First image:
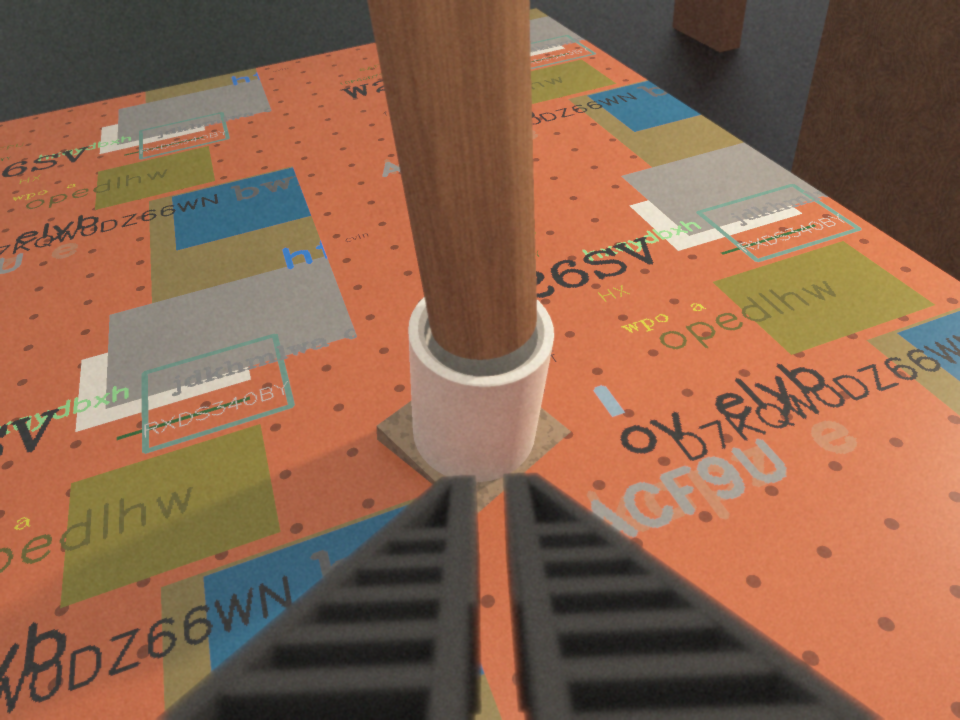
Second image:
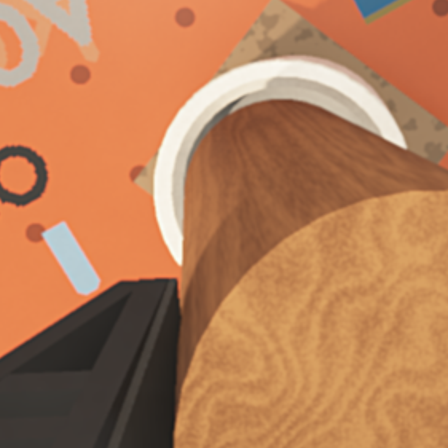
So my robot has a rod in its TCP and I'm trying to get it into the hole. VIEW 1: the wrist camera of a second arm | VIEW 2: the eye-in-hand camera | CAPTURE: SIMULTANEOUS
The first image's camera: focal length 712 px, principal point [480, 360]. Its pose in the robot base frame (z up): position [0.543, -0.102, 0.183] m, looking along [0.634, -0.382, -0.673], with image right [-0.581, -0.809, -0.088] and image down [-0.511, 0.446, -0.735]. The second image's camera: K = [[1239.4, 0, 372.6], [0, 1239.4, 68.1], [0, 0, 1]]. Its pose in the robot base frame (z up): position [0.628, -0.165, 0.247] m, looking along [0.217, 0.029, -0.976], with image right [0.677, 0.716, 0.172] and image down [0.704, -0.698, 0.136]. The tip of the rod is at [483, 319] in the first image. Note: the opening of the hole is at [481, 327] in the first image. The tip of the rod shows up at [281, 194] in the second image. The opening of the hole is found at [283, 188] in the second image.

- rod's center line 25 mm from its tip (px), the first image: [475, 250]
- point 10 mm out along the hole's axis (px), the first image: [483, 303]
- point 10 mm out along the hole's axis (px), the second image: [280, 196]
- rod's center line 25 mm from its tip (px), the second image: [294, 216]
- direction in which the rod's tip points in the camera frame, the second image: [-0.15, -0.02, 0.99]
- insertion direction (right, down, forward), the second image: [-0.02, -0.02, 1.00]
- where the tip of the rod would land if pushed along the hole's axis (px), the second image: [282, 192]
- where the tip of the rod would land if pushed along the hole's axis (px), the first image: [482, 326]
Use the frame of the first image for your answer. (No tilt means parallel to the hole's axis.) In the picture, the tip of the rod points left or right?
right
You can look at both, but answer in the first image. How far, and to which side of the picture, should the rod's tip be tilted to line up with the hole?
7° to the left
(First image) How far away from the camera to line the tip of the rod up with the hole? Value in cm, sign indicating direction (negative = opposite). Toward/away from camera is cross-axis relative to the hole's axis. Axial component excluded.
-0.05
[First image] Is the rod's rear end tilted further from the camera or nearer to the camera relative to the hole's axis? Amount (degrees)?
1° further
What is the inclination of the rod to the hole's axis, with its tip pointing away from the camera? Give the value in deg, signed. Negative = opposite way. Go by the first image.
-1
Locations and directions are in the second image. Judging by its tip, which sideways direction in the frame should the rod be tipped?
Right
